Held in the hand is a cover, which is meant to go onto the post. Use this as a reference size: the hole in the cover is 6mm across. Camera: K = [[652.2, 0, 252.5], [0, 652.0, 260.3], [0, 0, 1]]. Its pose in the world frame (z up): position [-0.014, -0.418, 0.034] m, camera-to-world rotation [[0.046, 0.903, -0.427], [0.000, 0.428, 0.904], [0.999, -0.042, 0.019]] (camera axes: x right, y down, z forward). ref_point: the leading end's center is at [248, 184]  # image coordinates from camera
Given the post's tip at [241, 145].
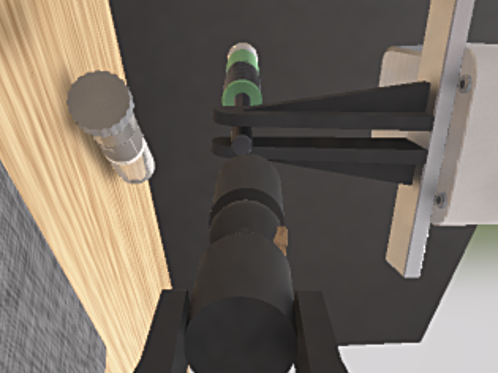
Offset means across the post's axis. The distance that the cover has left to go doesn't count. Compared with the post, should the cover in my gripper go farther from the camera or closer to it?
It should go closer to the camera.

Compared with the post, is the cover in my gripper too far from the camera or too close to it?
It's too far from the camera.
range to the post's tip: 17.2 cm

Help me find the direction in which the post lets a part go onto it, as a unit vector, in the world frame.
[-0.77, 0.63, 0.02]
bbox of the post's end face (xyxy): [231, 135, 252, 156]

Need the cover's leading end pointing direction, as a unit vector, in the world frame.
[-0.76, 0.64, 0.04]
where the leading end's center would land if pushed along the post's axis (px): [247, 148]
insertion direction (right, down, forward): [-0.01, -0.43, 0.90]

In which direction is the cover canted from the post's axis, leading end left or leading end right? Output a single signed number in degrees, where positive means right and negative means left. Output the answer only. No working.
1
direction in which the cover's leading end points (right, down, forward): [0.01, -0.42, 0.91]
